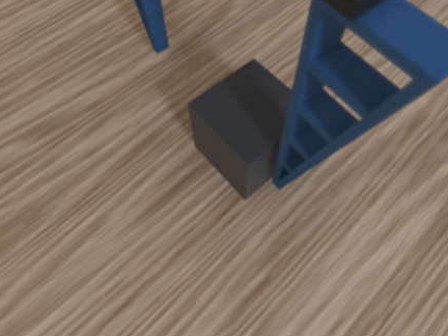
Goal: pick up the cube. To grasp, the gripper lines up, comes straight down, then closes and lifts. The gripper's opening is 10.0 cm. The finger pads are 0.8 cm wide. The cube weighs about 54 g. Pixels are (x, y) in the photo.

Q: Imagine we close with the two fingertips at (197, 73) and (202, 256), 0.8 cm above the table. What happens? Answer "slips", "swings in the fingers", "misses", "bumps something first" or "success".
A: slips
